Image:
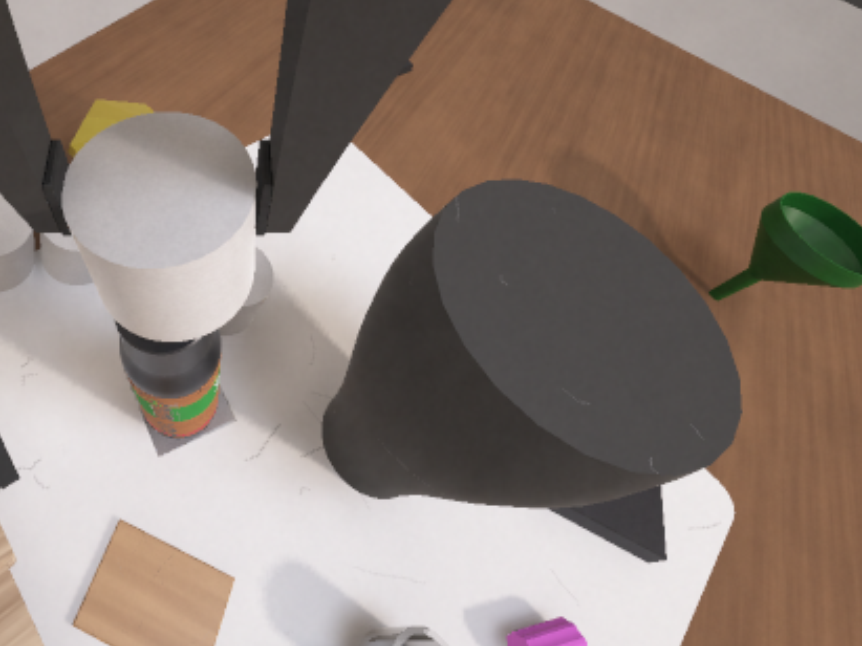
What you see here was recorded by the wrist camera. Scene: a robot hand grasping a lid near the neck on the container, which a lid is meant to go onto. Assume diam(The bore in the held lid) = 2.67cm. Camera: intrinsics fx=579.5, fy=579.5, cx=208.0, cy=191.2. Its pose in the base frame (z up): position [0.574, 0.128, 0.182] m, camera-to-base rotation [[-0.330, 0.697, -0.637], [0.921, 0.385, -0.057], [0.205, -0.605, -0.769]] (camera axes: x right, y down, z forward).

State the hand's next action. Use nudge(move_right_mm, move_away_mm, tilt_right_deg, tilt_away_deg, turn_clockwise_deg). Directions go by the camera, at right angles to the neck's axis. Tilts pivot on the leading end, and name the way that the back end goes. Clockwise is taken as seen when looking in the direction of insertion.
nudge(-3.8, 3.8, 2, -4, 0)
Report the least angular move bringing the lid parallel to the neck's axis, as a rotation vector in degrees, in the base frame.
[-4, 3, 1]
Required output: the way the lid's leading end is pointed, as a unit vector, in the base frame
[-0.12, 0.23, -0.97]
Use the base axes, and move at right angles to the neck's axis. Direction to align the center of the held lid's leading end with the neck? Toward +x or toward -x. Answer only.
-x
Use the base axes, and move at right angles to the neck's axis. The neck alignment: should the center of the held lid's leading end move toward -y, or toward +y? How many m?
0.005 m -y
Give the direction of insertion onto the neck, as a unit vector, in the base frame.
[-0.16, 0.16, -0.97]
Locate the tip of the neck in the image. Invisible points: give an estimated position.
[163, 304]
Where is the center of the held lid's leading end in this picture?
[175, 267]
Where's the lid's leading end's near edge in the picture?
[186, 341]
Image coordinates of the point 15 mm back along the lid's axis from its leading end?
[167, 226]
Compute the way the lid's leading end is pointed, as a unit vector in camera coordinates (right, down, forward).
[0.05, 0.59, 0.80]
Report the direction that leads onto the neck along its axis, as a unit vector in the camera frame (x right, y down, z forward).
[0.00, 0.54, 0.84]
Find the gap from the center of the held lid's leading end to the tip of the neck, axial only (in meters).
0.028
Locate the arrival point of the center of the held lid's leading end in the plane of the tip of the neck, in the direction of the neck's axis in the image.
[181, 316]
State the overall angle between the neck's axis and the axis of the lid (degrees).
5
